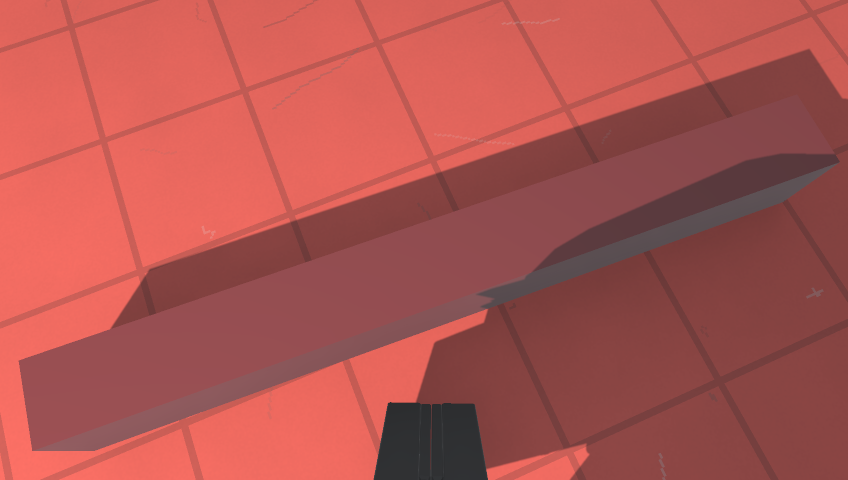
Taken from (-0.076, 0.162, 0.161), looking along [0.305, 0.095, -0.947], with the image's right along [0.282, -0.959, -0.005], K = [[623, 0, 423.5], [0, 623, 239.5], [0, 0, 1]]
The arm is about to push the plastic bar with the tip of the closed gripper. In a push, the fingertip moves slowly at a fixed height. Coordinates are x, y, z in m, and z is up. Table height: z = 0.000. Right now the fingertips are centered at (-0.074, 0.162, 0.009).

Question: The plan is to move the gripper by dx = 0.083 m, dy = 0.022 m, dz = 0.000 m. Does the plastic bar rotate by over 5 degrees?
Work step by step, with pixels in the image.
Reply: The push goes from (430, 442) to (438, 117).
In the image, it goes mostly up.
The center of mass is at (447, 271).
The push's line passes left of the center of mass.
Pushing up, left of the center of mass, turns it clockwise.
Answer: Yes.
